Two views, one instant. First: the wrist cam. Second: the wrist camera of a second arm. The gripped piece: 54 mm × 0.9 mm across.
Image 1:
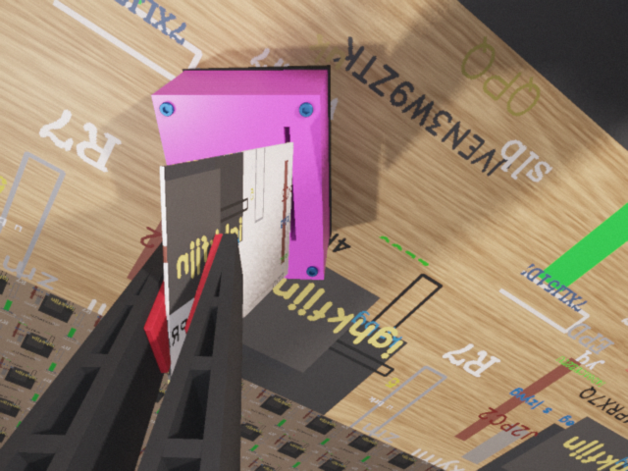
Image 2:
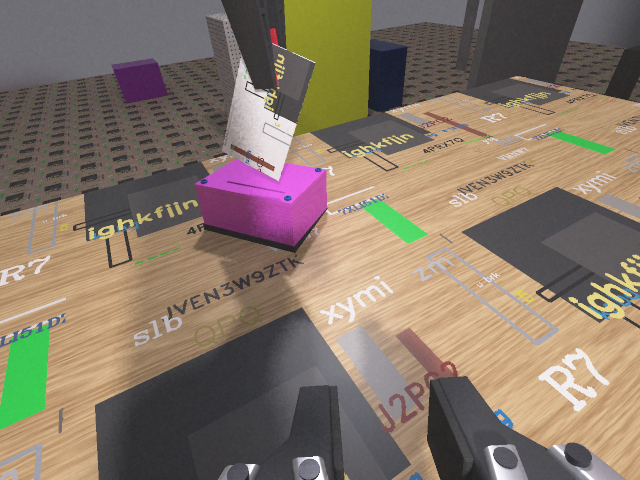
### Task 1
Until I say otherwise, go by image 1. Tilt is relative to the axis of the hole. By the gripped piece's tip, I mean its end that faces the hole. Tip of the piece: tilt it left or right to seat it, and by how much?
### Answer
Left by 15°
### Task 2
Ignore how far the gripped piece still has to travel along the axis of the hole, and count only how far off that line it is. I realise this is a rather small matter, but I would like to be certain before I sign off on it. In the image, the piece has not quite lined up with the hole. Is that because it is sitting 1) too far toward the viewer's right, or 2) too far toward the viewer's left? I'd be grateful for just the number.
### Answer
1
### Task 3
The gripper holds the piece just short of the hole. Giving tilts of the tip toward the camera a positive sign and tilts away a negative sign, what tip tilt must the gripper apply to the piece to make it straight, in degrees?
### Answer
+14°
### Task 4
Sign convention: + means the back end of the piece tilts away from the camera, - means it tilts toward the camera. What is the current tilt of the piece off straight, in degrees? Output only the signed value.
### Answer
-14
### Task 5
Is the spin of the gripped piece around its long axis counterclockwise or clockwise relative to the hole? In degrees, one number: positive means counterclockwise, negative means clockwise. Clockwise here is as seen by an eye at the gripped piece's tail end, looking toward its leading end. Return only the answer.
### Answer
-1
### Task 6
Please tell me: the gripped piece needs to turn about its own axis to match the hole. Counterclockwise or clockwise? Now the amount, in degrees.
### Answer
1° counterclockwise
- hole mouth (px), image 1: [290, 188]
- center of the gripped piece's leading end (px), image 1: [289, 210]
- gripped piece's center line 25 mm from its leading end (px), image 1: [266, 224]
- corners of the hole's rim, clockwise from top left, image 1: [283, 126], [289, 126], [296, 241], [290, 240]
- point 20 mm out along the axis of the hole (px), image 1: [283, 211]
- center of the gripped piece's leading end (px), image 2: [249, 166]
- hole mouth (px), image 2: [254, 187]
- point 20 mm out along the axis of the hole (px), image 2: [251, 163]
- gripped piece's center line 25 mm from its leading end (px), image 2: [257, 135]
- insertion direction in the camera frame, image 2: [0.02, 0.82, 0.57]
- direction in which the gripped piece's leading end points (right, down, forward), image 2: [-0.33, 0.80, 0.51]
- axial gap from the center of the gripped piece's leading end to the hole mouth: 1.91 cm
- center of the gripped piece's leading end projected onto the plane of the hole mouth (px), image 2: [253, 188]
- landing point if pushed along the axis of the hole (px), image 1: [295, 188]
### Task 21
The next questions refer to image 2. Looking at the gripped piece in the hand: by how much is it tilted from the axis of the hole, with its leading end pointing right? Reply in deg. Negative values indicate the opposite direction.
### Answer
-21
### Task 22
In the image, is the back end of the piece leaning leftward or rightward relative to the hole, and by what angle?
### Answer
Rightward, 21°
